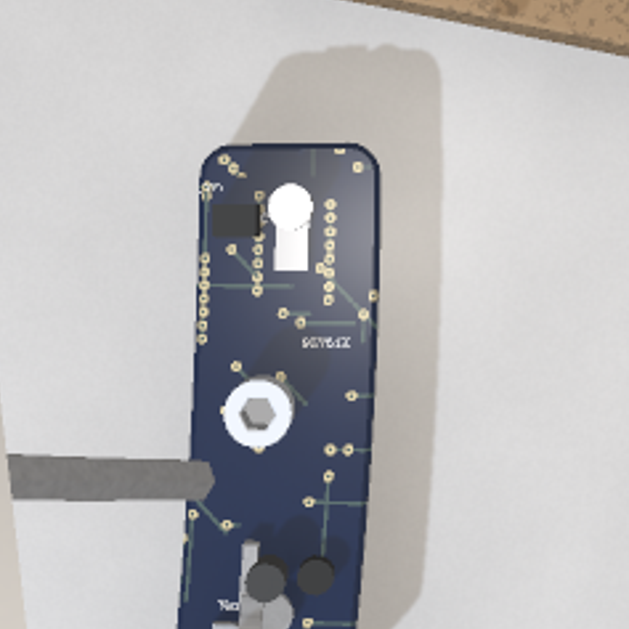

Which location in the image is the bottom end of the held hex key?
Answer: (199, 479)
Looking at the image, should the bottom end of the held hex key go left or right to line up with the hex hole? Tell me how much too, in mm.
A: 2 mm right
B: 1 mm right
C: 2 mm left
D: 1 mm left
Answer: A
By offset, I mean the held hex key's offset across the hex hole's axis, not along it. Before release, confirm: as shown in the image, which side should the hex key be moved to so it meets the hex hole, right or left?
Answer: Right
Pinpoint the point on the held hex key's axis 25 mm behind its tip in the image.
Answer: (35, 477)
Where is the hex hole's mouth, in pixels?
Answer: (257, 414)
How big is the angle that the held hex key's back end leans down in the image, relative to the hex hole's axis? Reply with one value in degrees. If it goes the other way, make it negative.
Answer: -9
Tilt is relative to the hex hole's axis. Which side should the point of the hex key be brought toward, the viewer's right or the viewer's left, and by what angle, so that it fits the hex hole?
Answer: The viewer's left, 29°
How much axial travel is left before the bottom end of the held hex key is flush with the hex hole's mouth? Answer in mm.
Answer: Hard to tell from nearly end-on: roughly 32 to 51 mm. A side view would settle it.
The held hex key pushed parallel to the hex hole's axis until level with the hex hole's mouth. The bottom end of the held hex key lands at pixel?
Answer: (242, 425)
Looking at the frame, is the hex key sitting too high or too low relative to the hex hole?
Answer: Too low
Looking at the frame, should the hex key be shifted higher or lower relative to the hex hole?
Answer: Higher
